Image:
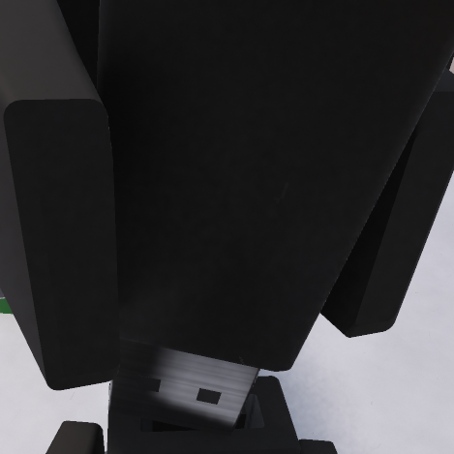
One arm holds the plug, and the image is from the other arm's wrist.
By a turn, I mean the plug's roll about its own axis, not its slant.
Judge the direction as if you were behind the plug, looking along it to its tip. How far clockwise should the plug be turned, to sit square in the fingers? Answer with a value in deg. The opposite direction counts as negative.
-25
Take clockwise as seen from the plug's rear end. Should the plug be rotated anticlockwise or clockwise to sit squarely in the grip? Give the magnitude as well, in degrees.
Anticlockwise, 25 degrees
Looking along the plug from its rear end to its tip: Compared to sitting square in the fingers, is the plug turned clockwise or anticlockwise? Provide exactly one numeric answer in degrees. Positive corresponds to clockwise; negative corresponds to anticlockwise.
25
